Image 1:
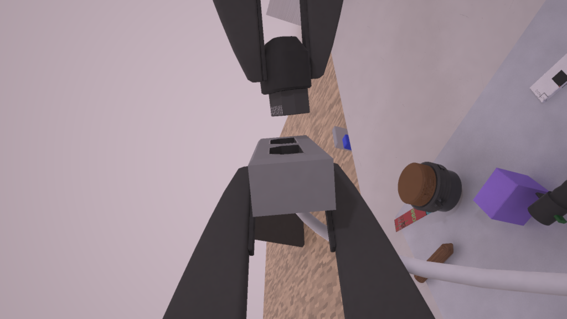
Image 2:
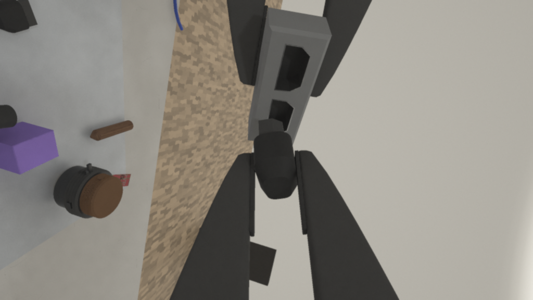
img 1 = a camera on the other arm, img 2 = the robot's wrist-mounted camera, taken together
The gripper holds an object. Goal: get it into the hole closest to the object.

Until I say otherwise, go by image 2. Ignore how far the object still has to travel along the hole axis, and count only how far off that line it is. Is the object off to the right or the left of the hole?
It's off to the left.

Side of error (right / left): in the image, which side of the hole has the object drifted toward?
Left

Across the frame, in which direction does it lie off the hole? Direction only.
left

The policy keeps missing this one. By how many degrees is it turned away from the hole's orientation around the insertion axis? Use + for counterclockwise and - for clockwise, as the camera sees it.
20°

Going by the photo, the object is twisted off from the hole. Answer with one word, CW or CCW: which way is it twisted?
CCW

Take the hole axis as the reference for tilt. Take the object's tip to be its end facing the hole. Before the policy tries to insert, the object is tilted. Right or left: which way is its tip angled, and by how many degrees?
Left, 2 degrees

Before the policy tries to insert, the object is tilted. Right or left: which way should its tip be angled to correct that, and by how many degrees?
Right, 2 degrees
